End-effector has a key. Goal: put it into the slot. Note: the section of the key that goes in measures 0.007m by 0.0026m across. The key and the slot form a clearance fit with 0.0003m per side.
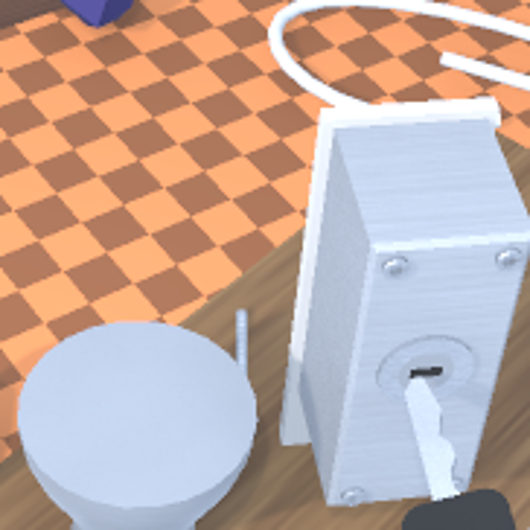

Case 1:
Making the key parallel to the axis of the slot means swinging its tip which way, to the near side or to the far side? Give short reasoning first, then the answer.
If it were straight, the key would be seen about 53° from end-on
It's seen about 58° from end-on
Its rear end leans 58 - 53 = 5° to the far side, so its tip points to the near side
Final answer: Far side
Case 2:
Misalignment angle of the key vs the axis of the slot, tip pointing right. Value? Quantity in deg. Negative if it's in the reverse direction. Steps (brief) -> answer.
Tip at (417, 380)
30 mm back along its center line: (449, 498)
If it were straight, that would be at (452, 490)
The difference has a component of 4.9 px left
At about 4.8 px/mm, that's 4.9 / 4.8 = 1.0 mm
Its rear end leans asin(1.0 / 30) = 2° that way, so its tip points right
Final answer: 2
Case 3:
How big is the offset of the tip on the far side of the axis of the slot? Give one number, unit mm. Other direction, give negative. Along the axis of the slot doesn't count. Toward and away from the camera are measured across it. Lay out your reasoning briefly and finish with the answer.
Tip at (417, 380), slot at (426, 372)
Gap along the axis ≈ 4.0 mm
Pushed straight in, it lands at (413, 366)
Its miss has a component of 9.1 px to the near side
Scale that way ≈ 2.76 px/mm
Offset = 9.1 / 2.76 = 3.3 mm
Final answer: -3.3
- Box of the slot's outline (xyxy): [409, 366, 443, 378]
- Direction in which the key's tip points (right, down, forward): [-0.16, -0.75, 0.64]
